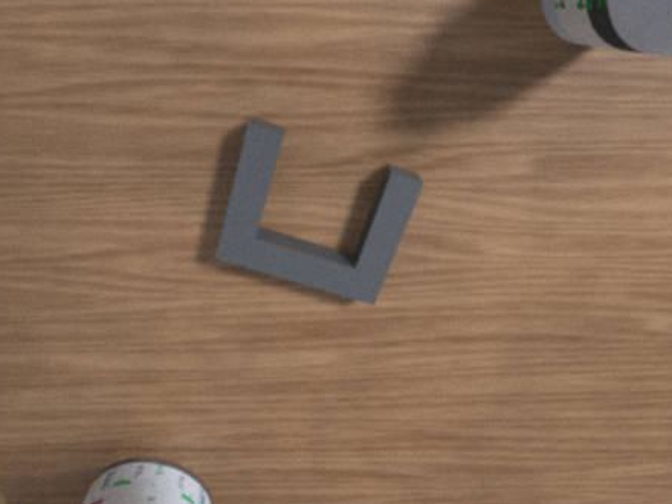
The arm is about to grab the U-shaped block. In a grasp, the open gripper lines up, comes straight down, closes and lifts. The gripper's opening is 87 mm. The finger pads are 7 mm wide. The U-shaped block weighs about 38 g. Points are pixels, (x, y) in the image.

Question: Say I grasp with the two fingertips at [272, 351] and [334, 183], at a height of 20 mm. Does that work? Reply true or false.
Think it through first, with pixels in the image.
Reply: Way in: clear.
Between the pads: nothing. They close 3 mm short of it.
Answer: false
